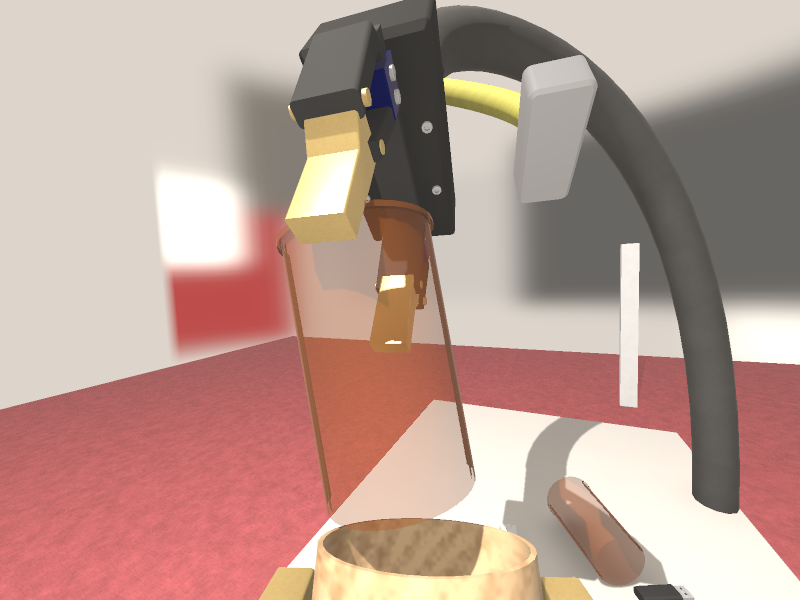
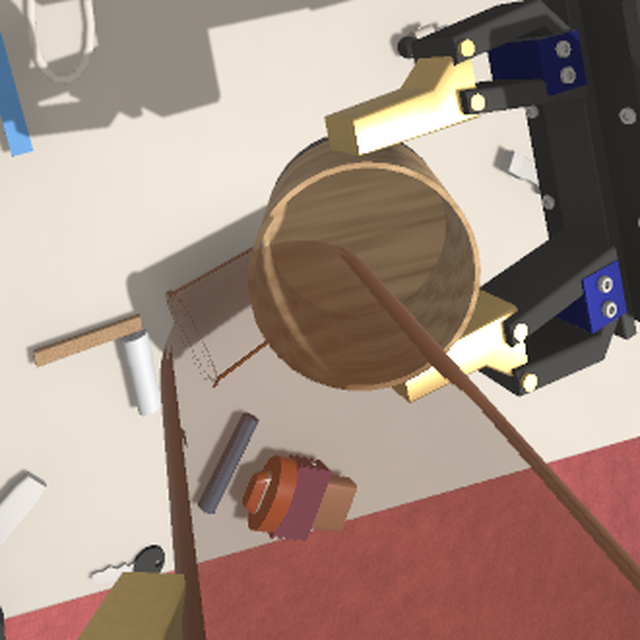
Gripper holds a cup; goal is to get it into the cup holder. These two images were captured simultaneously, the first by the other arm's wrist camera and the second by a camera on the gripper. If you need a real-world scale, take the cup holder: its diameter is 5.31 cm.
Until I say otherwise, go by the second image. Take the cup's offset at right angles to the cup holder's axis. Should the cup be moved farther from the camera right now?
No

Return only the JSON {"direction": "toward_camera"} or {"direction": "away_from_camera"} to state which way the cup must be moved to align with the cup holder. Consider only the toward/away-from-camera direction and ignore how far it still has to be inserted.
{"direction": "toward_camera"}

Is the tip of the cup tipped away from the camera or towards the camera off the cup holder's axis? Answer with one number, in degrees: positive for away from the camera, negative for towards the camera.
-8

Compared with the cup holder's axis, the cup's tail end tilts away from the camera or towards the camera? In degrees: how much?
8° away

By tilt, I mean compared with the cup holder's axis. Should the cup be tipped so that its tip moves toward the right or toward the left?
Its tip should move toward the right.
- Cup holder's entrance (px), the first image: (424, 539)
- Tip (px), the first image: (401, 485)
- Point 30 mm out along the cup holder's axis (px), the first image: (422, 419)
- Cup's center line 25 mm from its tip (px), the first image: (388, 410)
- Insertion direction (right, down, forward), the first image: [-0.02, 0.90, -0.43]
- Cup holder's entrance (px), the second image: (366, 277)
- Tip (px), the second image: (282, 349)
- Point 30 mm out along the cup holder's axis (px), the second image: (377, 342)
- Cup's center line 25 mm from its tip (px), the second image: (319, 432)
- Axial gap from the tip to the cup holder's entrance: 10.5 mm
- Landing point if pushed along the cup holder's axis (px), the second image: (285, 326)
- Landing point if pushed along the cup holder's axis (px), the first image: (401, 521)

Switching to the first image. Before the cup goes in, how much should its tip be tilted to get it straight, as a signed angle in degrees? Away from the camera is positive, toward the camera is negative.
-18°

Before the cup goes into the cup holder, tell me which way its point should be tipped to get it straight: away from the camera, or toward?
Toward
